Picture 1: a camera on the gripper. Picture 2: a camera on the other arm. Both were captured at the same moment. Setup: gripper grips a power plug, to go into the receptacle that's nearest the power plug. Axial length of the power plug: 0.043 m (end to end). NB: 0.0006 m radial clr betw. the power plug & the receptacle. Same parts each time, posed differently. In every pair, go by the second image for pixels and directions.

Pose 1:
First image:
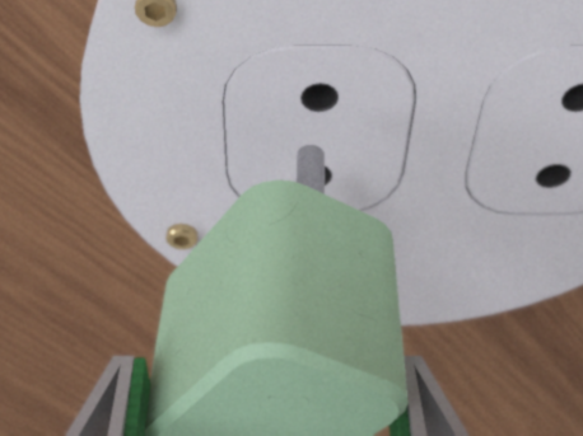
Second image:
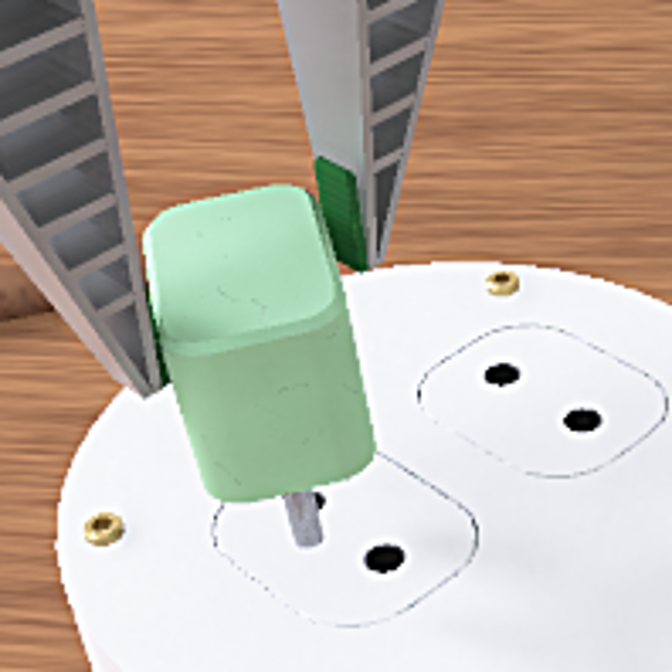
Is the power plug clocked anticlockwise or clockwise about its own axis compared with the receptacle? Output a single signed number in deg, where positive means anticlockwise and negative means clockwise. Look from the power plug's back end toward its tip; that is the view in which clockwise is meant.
-31
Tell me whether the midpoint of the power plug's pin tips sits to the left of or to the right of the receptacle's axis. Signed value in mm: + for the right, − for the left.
-5.6
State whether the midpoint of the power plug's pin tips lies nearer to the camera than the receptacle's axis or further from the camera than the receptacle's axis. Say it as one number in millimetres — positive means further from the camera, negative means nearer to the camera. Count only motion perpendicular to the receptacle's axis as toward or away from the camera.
-3.9
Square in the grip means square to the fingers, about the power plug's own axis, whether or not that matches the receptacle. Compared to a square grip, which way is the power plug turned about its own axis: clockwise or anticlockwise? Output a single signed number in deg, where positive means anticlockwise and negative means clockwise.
-31
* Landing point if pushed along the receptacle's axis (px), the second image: (311, 553)
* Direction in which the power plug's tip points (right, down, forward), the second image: [0.10, 0.71, 0.70]
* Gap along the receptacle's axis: 11.4 mm

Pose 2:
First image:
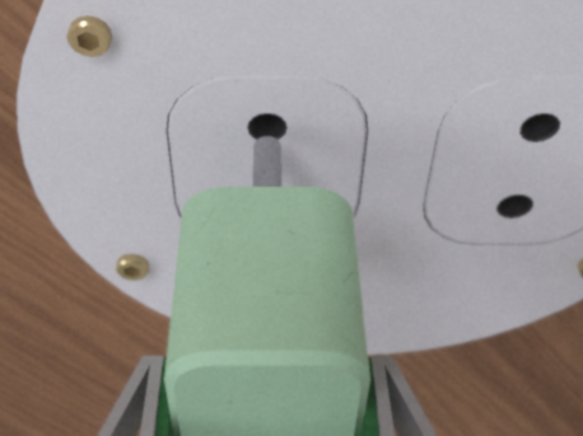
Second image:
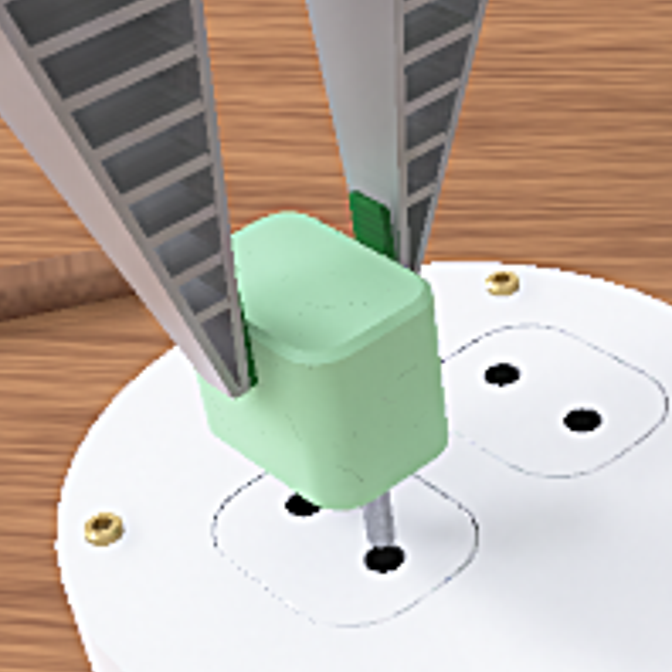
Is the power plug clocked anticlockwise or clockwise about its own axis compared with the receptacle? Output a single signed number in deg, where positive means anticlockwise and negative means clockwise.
0
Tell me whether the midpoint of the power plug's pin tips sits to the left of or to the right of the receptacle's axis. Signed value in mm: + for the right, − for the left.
0.0
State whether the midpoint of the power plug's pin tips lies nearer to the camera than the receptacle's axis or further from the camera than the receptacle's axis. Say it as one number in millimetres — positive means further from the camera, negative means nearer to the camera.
0.0
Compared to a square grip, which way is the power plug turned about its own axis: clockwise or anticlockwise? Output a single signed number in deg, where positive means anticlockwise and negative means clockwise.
0
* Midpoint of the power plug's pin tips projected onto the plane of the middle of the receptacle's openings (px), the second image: (344, 530)
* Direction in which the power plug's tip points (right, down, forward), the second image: [0.07, 0.73, 0.68]
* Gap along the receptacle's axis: 3.8 mm

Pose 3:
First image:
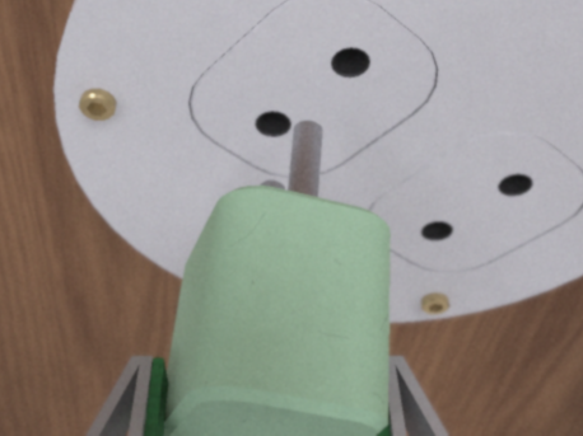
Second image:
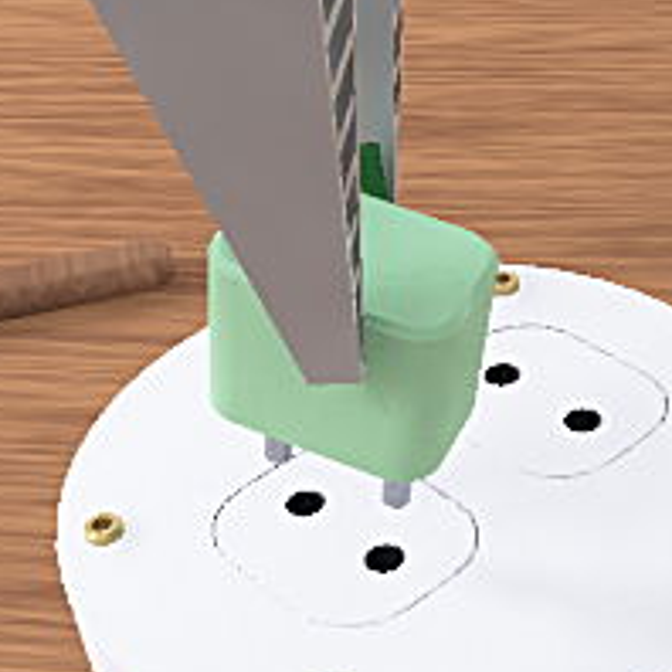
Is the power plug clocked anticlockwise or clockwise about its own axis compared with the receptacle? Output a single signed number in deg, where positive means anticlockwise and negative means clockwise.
+25
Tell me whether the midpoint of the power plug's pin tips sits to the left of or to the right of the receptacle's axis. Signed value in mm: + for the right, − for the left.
+0.3
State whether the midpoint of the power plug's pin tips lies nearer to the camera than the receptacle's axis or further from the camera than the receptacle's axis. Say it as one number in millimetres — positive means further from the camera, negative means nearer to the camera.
-3.6
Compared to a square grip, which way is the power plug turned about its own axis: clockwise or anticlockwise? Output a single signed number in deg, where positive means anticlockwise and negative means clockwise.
-16
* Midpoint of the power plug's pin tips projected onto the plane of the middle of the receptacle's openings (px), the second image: (348, 545)
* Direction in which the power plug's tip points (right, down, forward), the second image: [-0.13, 0.67, 0.73]
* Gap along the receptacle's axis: 13.7 mm
